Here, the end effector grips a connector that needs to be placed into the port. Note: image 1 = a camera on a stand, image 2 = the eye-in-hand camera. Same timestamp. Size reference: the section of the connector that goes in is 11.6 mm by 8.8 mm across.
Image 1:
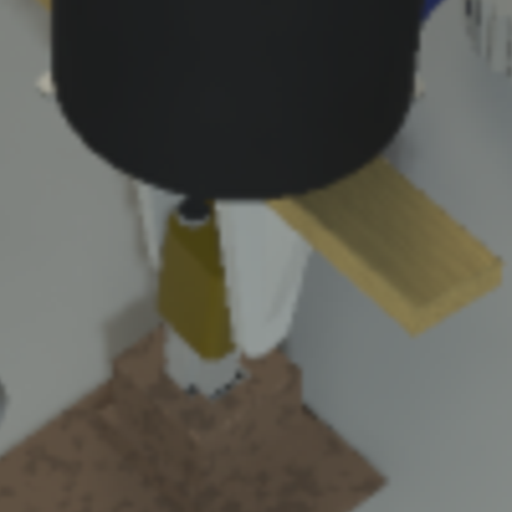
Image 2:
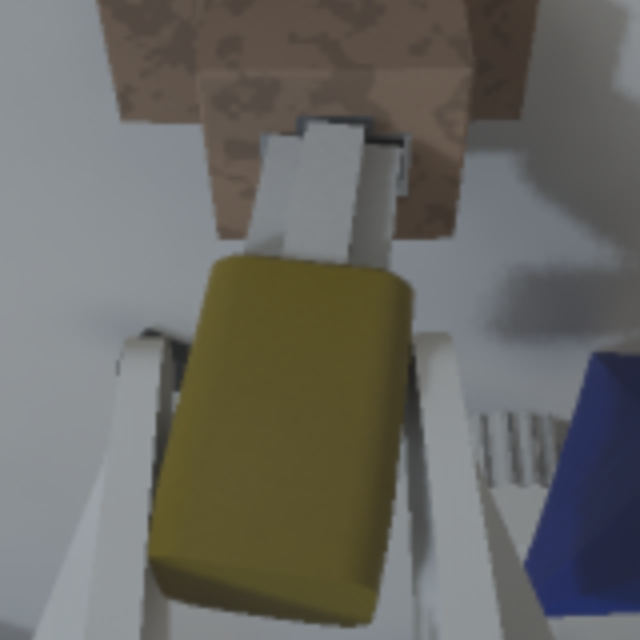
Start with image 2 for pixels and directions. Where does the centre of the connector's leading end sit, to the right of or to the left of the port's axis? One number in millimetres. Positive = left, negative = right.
0
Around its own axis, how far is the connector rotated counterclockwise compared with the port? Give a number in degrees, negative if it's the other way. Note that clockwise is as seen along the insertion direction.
-2
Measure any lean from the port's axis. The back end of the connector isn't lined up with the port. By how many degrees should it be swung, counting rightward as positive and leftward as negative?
+7°
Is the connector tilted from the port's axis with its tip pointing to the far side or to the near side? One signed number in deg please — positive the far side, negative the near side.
-1
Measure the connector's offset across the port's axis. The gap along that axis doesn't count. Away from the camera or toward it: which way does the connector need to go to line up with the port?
away
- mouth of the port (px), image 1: (206, 364)
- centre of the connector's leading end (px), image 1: (199, 365)
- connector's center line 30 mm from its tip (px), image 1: (214, 268)
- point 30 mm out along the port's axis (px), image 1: (203, 255)
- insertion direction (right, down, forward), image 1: [0.02, 0.48, 0.88]
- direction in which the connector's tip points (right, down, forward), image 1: [-0.08, 0.41, 0.91]
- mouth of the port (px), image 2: (335, 165)
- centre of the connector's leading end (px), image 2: (335, 163)
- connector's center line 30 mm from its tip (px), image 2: (283, 470)
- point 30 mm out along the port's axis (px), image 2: (334, 465)
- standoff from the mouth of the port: 1 mm
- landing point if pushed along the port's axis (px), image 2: (335, 154)
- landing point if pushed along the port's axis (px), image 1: (200, 369)
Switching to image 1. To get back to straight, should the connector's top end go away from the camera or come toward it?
Away
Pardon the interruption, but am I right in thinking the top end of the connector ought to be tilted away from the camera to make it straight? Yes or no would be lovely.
Yes
